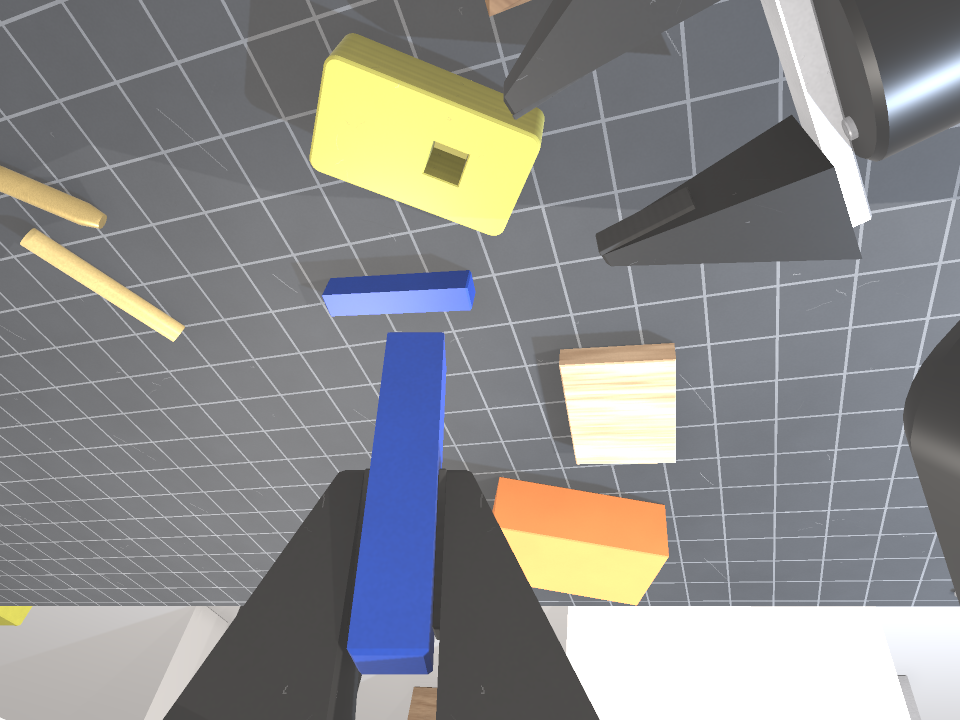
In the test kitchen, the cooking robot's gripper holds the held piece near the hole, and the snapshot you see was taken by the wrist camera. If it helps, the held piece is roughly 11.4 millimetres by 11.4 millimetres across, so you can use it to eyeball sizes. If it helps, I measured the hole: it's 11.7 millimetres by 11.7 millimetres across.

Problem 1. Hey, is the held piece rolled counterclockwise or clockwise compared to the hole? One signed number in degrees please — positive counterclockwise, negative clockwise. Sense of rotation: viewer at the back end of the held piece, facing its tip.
19
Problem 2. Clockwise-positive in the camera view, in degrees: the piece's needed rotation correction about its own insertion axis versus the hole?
19°
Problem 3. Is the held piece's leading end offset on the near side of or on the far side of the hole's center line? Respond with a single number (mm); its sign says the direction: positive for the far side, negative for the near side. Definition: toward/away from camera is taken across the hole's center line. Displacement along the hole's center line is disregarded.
-9.5
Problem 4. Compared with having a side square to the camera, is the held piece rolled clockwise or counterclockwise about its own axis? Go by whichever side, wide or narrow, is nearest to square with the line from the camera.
Counterclockwise
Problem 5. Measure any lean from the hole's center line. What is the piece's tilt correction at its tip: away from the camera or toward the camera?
The tip needs 2° away from the camera.
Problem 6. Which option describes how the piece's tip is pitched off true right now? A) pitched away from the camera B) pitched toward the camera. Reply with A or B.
B
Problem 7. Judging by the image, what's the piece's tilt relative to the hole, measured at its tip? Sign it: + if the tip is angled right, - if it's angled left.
-9°
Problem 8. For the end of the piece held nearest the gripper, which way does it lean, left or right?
right
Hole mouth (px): (445, 164)
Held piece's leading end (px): (418, 348)
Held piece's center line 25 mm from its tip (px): (409, 451)
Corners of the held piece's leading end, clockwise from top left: (391, 332), (440, 332), (443, 363), (396, 363)
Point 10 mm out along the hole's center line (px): (439, 180)
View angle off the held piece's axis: 49°
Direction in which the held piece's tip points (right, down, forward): [0.00, -0.76, 0.65]
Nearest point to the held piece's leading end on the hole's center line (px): (373, 365)
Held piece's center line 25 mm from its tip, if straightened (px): (389, 443)
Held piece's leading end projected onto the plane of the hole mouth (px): (477, 146)
